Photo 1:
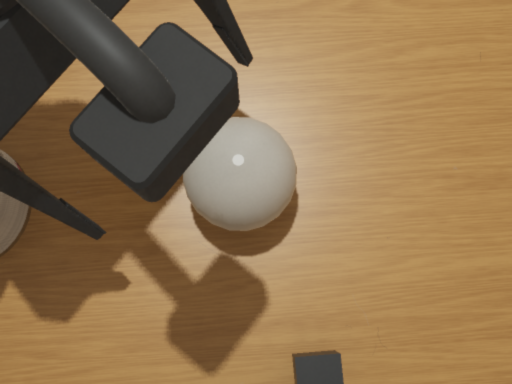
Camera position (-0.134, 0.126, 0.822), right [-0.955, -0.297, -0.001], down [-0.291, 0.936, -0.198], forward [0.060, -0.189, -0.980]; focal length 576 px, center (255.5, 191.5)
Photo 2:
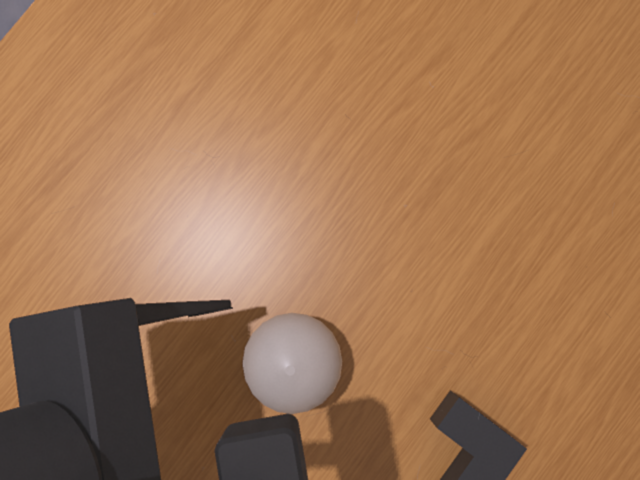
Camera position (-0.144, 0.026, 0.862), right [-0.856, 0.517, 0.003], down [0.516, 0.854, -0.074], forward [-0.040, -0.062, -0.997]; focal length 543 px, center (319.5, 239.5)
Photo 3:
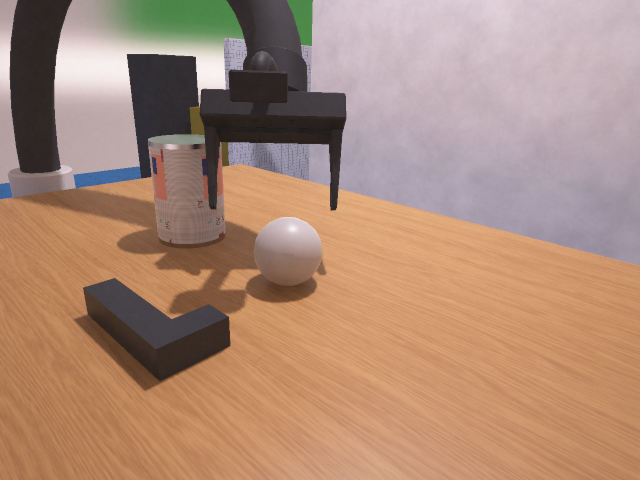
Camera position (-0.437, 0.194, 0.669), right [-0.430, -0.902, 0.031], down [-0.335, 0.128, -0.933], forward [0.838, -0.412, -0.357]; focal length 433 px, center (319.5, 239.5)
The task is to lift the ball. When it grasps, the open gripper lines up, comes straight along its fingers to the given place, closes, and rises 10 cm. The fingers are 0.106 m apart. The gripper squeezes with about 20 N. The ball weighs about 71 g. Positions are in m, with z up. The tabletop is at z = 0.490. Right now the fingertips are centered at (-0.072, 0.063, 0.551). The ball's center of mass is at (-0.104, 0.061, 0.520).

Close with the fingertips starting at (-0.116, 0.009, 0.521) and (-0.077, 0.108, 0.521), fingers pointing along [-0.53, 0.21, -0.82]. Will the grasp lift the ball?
Yes.
